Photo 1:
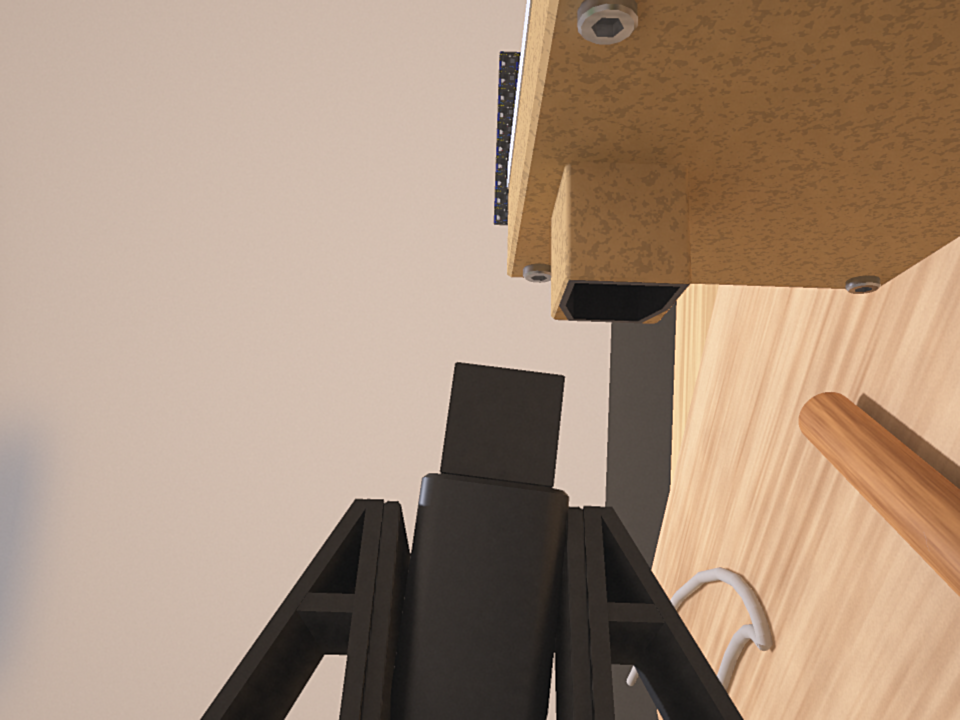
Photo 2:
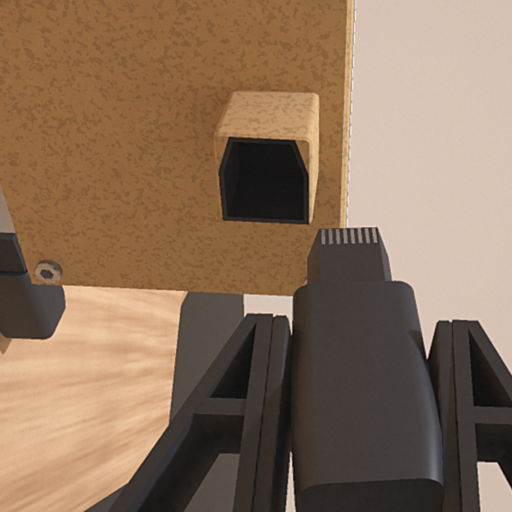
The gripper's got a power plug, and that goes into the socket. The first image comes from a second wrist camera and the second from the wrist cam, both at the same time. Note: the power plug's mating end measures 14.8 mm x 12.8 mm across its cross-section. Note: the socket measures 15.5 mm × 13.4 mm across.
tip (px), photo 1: x=508, y=381
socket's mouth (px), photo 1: x=616, y=303
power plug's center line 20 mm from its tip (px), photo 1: x=487, y=545
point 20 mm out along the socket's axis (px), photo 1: x=618, y=450
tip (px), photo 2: x=347, y=263
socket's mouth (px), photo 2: x=264, y=182
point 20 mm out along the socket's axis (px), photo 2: x=244, y=260
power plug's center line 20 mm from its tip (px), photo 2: x=356, y=362
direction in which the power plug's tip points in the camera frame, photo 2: [-0.07, -0.58, 0.81]
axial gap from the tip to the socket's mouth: 12.7 mm
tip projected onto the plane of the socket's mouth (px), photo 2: x=350, y=214
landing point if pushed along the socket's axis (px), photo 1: x=510, y=284

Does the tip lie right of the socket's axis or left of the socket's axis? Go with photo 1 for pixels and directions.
left

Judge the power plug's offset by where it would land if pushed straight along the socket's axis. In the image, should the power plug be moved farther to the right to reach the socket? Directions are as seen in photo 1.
Yes

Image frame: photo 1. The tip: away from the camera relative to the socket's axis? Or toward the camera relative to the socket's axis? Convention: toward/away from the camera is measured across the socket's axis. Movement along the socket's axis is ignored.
toward

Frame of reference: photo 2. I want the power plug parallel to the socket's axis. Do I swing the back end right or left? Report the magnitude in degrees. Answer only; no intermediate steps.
6° left

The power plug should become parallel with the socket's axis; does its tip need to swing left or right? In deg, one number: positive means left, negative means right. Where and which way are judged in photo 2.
-6
